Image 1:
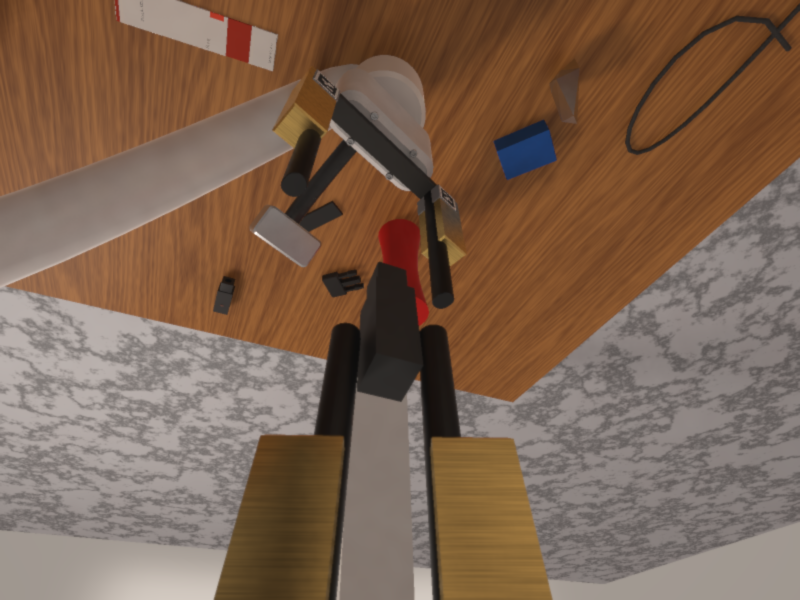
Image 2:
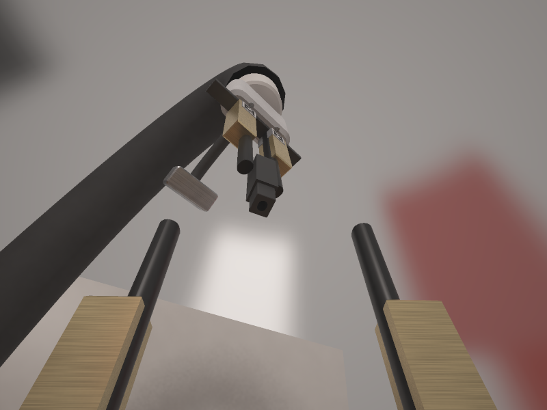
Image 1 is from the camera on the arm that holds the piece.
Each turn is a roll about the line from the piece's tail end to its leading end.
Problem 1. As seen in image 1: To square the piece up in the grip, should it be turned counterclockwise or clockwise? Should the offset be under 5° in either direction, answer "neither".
Counterclockwise
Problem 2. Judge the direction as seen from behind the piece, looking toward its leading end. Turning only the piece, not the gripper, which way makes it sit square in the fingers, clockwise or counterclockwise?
Counterclockwise
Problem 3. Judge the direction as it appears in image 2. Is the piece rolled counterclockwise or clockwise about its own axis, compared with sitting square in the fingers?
Counterclockwise
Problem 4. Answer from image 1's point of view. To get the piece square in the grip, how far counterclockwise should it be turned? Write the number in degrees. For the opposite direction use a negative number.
20
